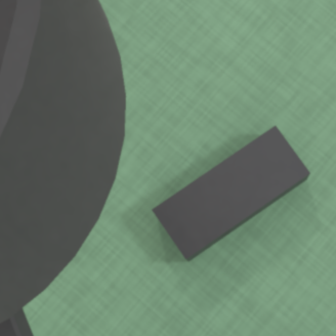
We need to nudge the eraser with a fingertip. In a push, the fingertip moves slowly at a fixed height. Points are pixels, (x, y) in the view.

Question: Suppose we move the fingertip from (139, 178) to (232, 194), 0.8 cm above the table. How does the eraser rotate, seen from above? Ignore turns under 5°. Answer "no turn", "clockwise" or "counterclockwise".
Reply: counterclockwise
